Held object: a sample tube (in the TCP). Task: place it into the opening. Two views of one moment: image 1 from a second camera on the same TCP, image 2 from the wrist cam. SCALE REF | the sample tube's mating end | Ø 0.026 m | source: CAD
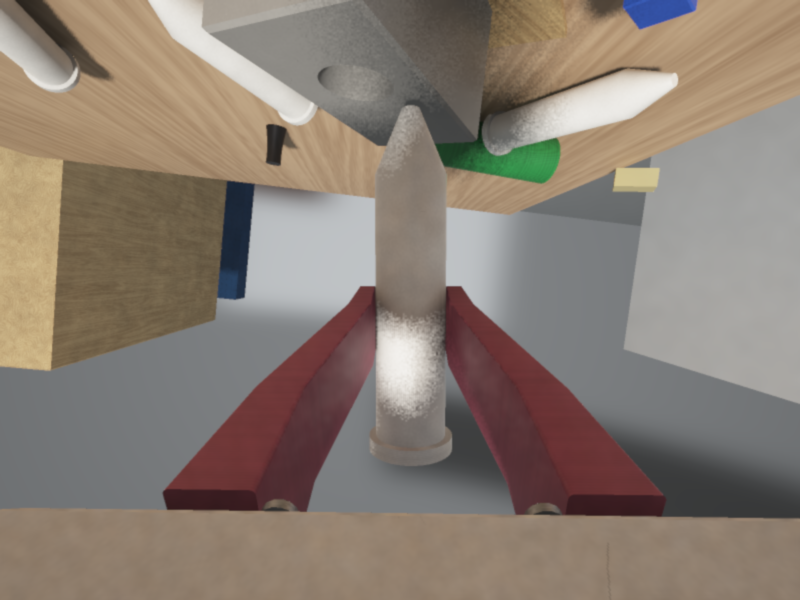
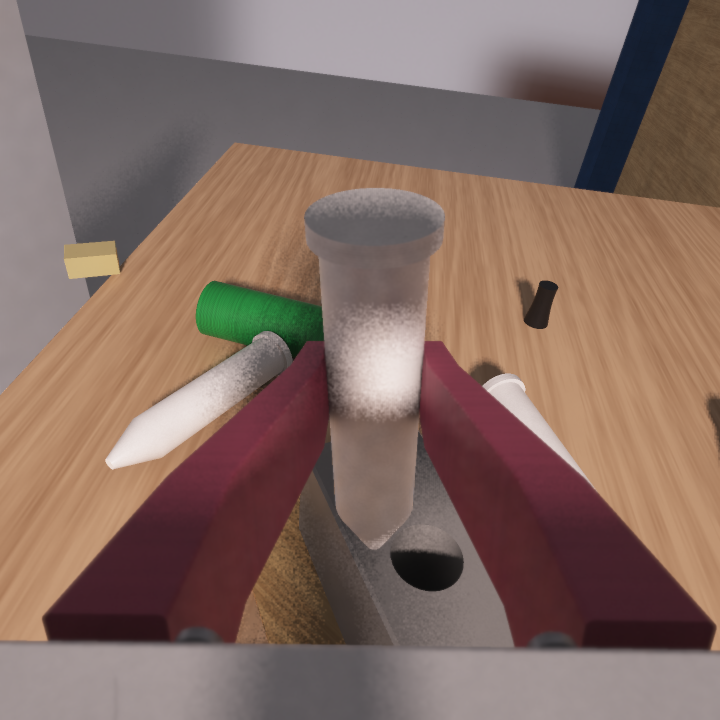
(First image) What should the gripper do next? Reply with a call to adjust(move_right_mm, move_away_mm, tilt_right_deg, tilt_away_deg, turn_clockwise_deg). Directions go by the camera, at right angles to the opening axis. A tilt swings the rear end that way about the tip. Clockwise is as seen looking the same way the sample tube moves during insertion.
adjust(-20.3, 1.9, -6, 0, 0)
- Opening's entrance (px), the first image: [356, 84]
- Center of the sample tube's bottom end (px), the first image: [410, 108]
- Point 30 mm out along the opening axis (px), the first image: [347, 169]
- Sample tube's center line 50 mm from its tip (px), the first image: [410, 249]
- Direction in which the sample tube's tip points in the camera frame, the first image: [0.00, -1.00, -0.07]
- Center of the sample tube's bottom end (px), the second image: [374, 541]
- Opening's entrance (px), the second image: [427, 556]
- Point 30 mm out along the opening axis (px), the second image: [442, 506]
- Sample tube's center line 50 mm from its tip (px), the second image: [374, 445]
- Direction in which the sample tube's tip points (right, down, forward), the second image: [0.02, 0.79, 0.62]
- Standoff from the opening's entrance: 6 mm
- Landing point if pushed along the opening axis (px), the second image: [372, 551]
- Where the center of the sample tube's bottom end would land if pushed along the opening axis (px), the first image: [412, 90]
